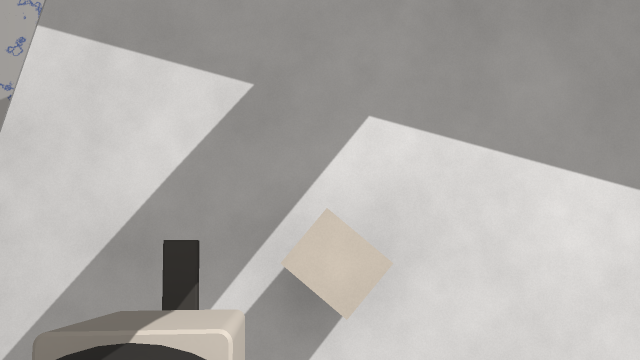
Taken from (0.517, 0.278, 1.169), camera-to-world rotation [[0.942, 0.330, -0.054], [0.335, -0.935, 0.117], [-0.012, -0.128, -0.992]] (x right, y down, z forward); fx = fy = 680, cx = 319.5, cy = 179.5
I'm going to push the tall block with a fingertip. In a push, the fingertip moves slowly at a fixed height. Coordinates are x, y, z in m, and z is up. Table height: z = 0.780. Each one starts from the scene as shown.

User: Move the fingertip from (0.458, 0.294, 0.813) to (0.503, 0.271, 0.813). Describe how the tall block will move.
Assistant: It slides, and turns counterclockwise by about 30° (seen from above).

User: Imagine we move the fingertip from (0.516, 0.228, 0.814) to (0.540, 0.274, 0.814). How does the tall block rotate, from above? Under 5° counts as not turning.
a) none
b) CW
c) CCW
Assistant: c

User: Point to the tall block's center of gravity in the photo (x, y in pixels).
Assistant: (336, 263)

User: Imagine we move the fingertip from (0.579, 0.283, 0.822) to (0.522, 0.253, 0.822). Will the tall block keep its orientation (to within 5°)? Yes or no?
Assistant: No

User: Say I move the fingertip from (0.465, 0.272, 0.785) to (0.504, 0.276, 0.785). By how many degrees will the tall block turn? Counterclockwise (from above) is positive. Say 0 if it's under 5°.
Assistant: 14

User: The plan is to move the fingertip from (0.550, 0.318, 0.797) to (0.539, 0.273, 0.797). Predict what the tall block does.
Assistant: It slides, and turns clockwise by about 40° (seen from above).
